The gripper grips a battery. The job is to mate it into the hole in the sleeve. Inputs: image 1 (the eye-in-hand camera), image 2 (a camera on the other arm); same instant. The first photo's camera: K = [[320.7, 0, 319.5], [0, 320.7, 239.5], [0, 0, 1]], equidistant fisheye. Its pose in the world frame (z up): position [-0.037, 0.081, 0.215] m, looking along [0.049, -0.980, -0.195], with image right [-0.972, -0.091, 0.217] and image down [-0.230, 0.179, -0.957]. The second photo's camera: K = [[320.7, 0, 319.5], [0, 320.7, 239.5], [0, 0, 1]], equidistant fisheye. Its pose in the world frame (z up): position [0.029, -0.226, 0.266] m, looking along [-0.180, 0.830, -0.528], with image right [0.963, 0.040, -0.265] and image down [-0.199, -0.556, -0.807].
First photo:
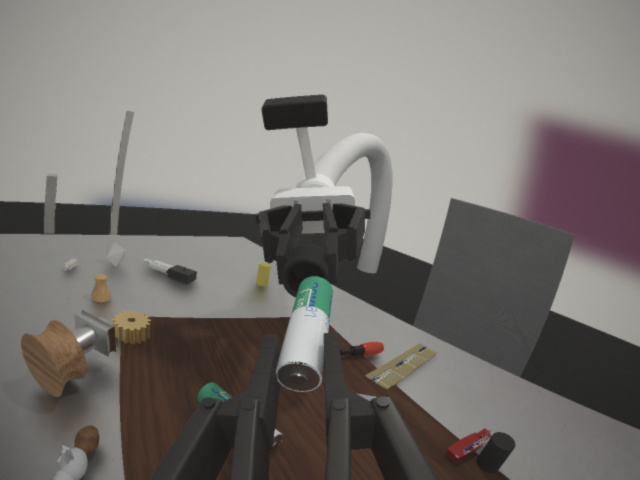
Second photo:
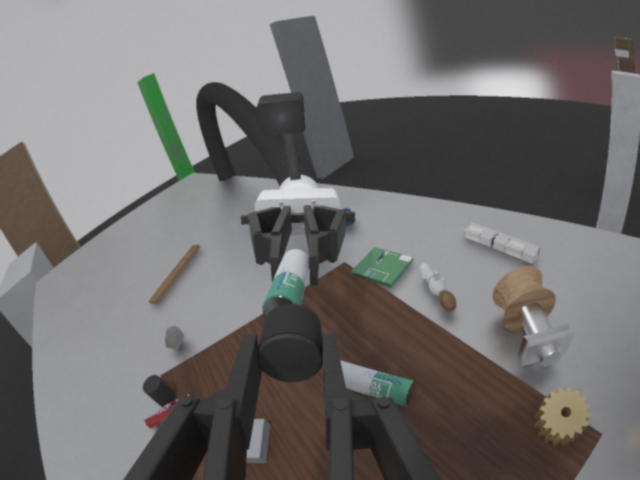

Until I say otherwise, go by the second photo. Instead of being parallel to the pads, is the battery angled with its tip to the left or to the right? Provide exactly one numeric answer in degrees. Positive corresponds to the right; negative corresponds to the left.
-6

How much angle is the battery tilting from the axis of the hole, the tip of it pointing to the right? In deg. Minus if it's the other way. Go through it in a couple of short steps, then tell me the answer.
Tip at [280, 311]
50 mm back along its center line: [292, 273]
If it were straight, that would be at [286, 270]
The difference has a component of 6.6 px to the right
At about 1.43 px/mm, that's 6.6 / 1.43 = 4.6 mm
Its tail end leans asin(4.6 / 50) = 5° that way, so its tip points to the left
Answer: -5

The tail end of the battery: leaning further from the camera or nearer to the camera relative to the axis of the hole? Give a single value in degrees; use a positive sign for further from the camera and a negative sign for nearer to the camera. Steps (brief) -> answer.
Tip at [280, 311]
50 mm back along its center line: [292, 273]
If it were straight, that would be at [286, 270]
The difference has a component of 1.8 px further from the camera
At about 1.27 px/mm, that's 1.8 / 1.27 = 1.4 mm
Its tail end leans asin(1.4 / 50) = 2° that way, so its tip points nearer to the camera
Answer: 2

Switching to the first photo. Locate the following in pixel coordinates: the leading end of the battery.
[315, 290]

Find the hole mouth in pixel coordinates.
[305, 280]

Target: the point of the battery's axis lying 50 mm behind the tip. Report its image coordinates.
[304, 347]

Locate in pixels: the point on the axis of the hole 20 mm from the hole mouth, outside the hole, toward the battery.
[303, 296]

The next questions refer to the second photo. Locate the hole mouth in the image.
[292, 327]

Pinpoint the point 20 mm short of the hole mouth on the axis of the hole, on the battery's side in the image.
[293, 306]

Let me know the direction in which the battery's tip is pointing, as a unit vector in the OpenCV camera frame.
[-0.06, 0.33, -0.94]

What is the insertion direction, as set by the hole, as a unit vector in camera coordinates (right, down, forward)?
[0.03, 0.37, -0.93]

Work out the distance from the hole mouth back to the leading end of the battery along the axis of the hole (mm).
14.6 mm

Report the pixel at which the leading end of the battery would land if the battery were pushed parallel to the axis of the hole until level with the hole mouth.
[278, 326]

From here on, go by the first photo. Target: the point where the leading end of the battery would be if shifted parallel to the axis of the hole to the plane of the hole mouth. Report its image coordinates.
[316, 279]

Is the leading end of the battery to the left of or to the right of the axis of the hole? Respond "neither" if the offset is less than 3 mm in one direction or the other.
Right

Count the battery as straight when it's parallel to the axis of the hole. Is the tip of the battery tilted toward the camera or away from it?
toward

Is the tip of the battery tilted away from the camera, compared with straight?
No
